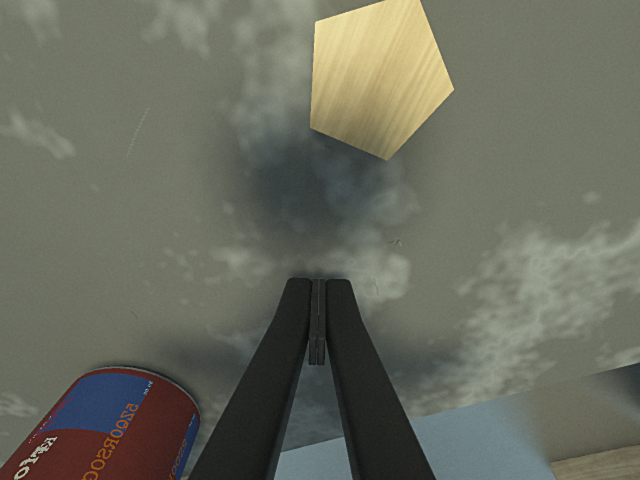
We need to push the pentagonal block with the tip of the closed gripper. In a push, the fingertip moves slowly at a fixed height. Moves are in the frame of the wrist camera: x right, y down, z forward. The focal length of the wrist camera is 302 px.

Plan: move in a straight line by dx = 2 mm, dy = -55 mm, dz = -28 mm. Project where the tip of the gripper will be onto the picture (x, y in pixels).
[323, 114]

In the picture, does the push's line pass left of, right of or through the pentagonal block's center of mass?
Left of it

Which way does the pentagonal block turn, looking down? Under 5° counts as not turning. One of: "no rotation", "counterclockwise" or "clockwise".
clockwise
